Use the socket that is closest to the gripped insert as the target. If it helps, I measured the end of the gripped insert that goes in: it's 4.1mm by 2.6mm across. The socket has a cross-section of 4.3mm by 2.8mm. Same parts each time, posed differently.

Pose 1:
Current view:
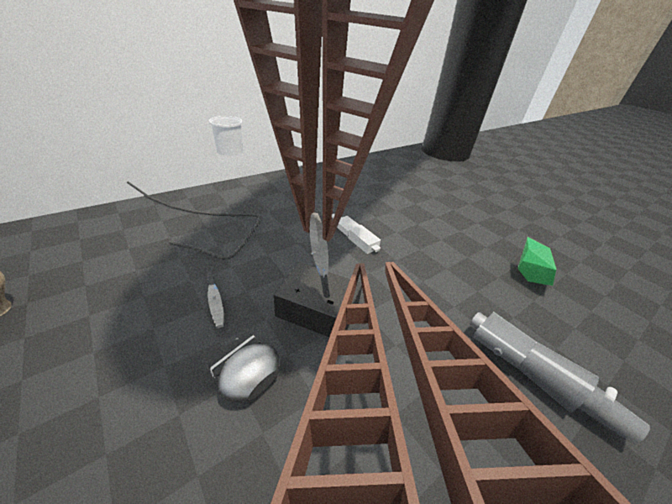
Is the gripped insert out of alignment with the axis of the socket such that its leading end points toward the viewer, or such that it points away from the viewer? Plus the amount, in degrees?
toward, 15 deg
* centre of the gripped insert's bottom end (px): [326, 296]
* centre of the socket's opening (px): [330, 302]

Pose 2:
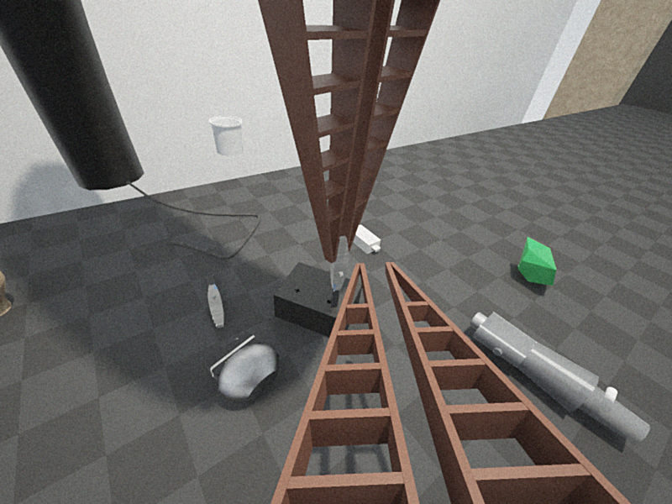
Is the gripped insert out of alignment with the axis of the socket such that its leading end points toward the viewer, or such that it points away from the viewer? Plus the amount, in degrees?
0 deg
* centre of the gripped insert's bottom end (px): [334, 305]
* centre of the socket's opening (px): [330, 302]
